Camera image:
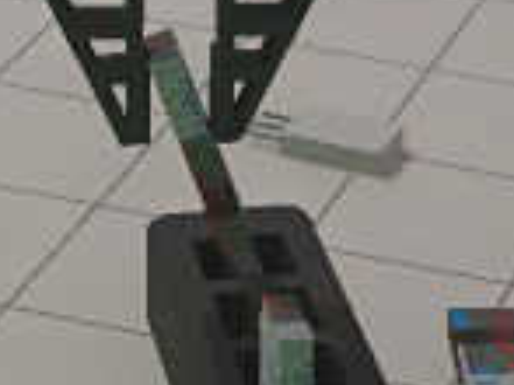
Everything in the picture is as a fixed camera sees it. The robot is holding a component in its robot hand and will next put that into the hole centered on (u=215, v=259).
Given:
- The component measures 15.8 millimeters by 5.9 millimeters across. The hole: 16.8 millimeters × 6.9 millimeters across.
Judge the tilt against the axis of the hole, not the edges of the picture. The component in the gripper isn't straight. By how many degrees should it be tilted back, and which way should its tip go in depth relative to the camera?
4°, tip away from the camera

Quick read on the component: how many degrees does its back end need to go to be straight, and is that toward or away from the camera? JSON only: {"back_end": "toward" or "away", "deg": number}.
{"back_end": "toward", "deg": 4}

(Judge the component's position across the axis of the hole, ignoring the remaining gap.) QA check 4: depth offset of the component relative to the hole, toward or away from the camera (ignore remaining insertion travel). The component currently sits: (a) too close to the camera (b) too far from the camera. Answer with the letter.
a

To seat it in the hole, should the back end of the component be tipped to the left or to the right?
right

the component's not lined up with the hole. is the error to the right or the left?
to the right

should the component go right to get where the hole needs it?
no

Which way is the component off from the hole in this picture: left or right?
right
